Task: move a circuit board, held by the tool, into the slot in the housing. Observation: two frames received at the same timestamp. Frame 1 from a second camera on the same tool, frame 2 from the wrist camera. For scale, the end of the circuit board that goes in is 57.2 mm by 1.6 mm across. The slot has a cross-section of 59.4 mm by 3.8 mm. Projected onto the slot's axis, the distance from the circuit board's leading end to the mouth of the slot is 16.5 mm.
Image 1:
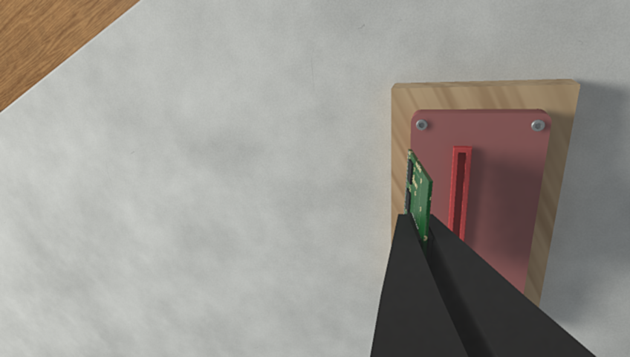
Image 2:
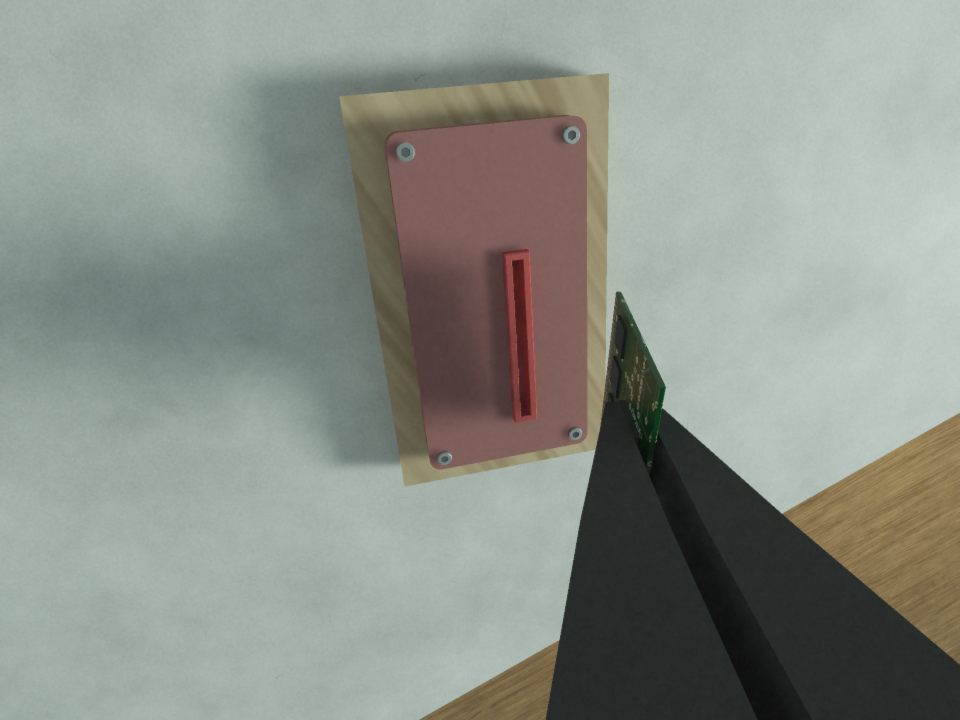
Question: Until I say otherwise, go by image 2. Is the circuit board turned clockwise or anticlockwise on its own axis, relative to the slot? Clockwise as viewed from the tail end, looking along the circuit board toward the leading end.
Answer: Clockwise
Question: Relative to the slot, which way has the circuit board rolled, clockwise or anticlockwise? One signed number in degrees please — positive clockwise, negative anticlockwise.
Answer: +3
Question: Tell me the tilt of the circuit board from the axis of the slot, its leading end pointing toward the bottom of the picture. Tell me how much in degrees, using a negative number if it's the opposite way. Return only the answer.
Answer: -7
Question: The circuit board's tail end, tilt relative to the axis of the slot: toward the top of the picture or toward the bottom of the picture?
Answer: Down
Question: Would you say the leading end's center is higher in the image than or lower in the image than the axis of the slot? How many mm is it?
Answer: Lower, 5 mm
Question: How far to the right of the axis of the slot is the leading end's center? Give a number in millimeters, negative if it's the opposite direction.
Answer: +26
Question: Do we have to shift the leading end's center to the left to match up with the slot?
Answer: Yes
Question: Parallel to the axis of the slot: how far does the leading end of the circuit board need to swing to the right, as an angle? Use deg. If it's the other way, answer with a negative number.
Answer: -12
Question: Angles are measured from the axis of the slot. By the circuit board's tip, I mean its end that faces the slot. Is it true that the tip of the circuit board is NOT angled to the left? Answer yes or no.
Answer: yes
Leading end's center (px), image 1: x=405, y=205
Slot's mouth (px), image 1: x=458, y=206
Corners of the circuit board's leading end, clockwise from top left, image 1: x=407, y=150, x=411, y=150, x=403, y=255, x=400, y=255
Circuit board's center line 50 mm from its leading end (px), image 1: x=422, y=250
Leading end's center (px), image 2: x=609, y=368
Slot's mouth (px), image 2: x=522, y=342
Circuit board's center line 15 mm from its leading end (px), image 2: x=617, y=394
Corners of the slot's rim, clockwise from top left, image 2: x=512, y=260, x=523, y=259, x=530, y=415, x=521, y=416
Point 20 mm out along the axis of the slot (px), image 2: x=538, y=366
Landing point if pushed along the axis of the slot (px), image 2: x=590, y=349
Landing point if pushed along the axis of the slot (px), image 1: x=408, y=191
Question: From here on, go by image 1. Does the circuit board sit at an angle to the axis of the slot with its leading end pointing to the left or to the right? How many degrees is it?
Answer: Left, 12°
